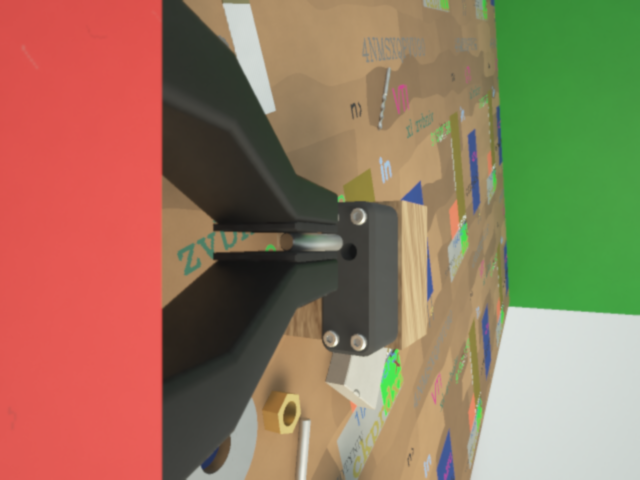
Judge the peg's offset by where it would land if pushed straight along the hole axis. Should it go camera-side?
Yes.
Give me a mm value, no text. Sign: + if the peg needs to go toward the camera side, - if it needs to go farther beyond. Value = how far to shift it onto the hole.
1
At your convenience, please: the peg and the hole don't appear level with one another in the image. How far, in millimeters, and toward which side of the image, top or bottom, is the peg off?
Toward the top, 3 mm
